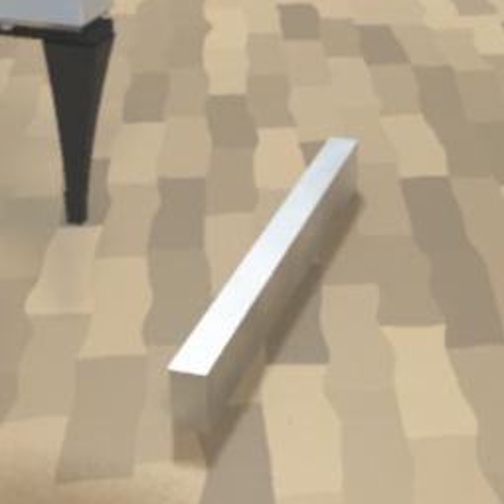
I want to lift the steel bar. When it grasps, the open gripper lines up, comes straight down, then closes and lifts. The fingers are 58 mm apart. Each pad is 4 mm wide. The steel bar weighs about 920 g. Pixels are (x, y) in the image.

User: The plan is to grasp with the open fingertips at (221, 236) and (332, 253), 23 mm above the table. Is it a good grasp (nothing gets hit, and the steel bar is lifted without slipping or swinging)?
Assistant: Yes
